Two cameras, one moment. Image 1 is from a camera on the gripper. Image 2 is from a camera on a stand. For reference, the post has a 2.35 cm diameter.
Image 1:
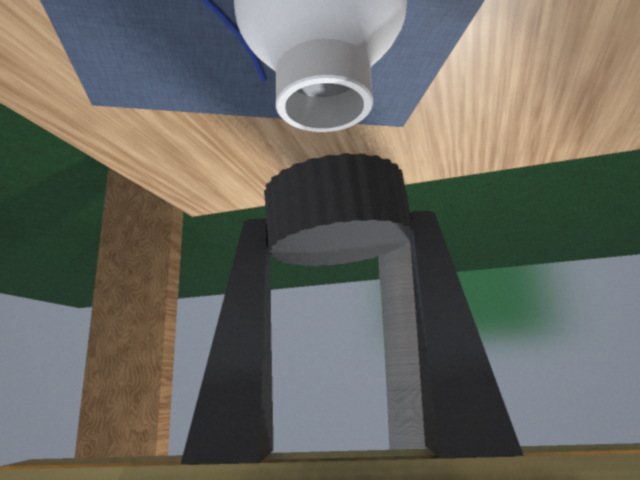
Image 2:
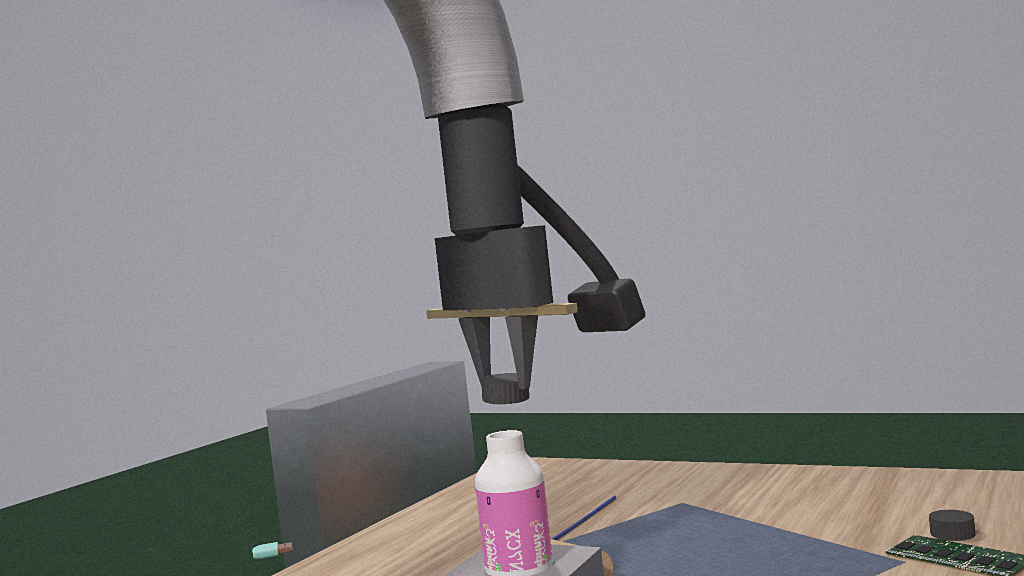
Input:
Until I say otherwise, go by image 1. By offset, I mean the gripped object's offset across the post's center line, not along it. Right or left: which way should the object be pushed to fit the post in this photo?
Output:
It should be pushed to the left.
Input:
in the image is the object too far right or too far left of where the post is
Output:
too far right
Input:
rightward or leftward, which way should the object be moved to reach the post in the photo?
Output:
leftward
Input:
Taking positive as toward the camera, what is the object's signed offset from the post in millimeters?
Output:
+3.7 mm
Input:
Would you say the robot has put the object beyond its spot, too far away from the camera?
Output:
No
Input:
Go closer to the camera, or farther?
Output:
Farther.
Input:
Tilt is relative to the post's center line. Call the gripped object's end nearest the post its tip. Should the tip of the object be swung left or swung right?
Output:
It should be swung right.
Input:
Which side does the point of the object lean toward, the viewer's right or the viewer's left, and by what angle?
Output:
The viewer's left, 5.1°
